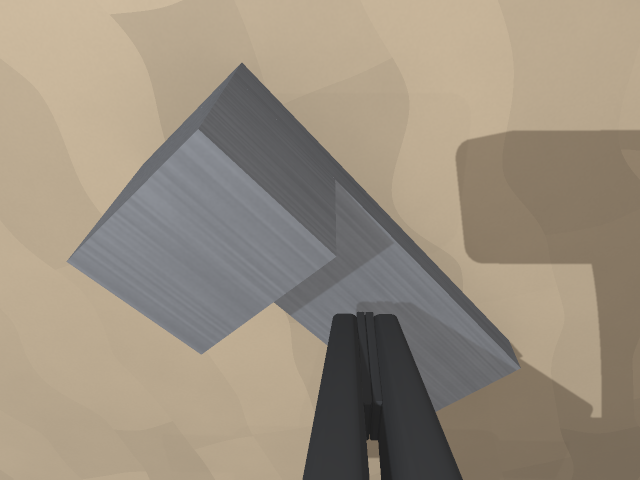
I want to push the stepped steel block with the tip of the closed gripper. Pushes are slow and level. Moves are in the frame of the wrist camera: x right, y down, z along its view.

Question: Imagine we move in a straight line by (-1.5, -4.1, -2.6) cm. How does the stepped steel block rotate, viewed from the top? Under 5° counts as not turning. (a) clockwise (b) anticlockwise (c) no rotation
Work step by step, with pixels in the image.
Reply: The push goes from (363, 329) to (305, 161).
In the image, it goes mostly up.
The center of mass is at (301, 253). Projected to the push's height, it's at (298, 276).
The push's line passes right of the center of mass.
Pushing up, right of the center of mass, turns it counterclockwise.
Answer: b

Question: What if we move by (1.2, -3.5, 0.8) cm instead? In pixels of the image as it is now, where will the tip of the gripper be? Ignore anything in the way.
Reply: (403, 202)

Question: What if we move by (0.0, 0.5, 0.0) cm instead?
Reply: (363, 350)
